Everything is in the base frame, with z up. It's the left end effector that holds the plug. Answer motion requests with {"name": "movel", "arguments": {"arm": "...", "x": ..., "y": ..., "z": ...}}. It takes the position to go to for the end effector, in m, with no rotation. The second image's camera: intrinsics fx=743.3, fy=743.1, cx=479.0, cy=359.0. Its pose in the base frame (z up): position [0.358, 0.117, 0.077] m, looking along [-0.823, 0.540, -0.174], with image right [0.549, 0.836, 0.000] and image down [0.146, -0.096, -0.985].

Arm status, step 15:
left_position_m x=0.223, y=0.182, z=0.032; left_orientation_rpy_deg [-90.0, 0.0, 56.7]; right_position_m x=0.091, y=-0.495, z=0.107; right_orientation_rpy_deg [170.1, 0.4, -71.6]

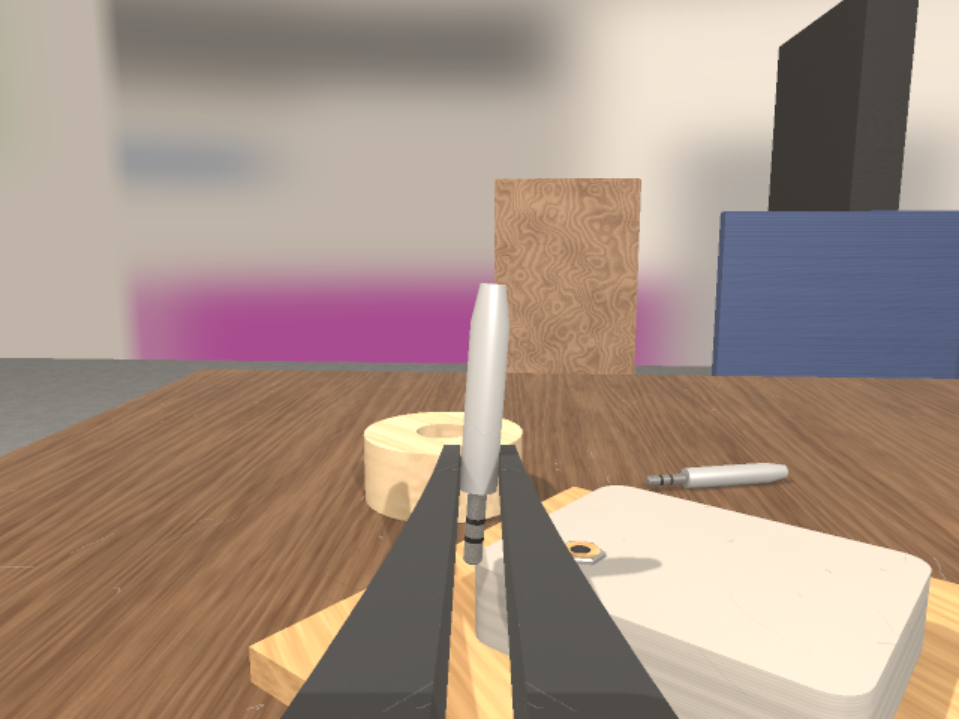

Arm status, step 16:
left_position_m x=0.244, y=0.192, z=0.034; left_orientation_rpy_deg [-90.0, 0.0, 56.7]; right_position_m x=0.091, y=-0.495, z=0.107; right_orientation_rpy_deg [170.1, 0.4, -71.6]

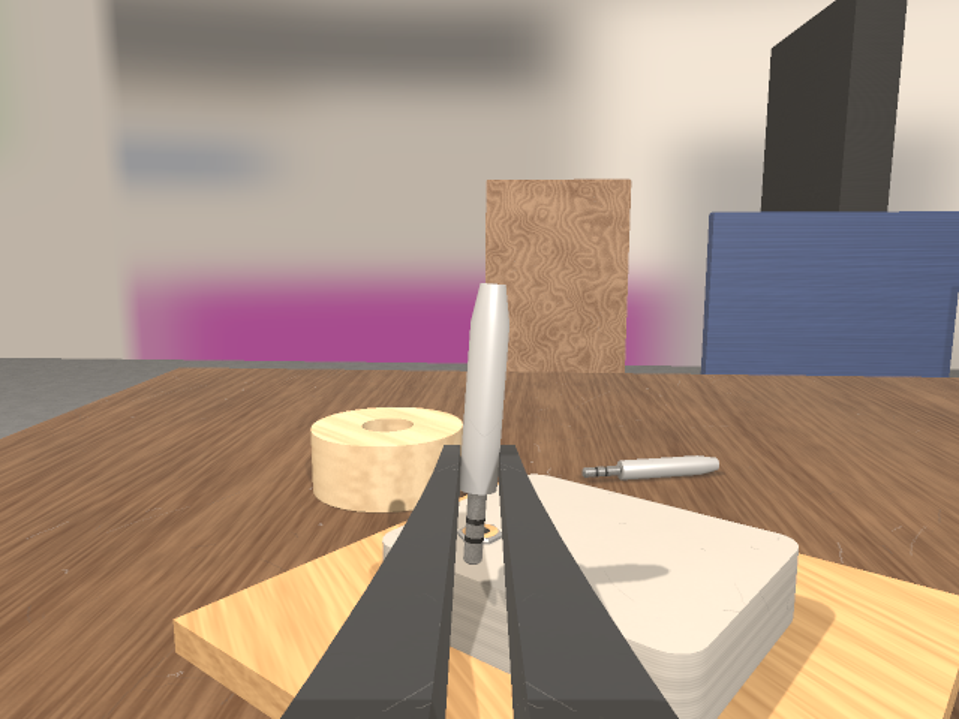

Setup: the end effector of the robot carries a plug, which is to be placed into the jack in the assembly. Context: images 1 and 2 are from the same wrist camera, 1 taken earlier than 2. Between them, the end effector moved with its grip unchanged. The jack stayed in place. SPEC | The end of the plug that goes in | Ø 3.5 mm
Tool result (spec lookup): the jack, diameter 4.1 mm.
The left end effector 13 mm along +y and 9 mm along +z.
{"name": "movel", "arguments": {"arm": "left", "x": 0.244, "y": 0.205, "z": 0.043}}
